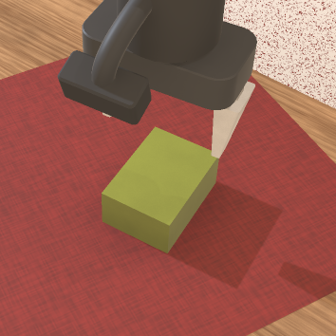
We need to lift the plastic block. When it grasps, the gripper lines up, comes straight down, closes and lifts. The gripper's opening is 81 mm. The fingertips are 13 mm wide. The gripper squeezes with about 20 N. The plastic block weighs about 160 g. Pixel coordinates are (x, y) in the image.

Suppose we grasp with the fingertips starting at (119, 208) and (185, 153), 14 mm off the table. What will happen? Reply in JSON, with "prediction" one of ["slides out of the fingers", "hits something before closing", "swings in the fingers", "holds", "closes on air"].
{"prediction": "hits something before closing"}
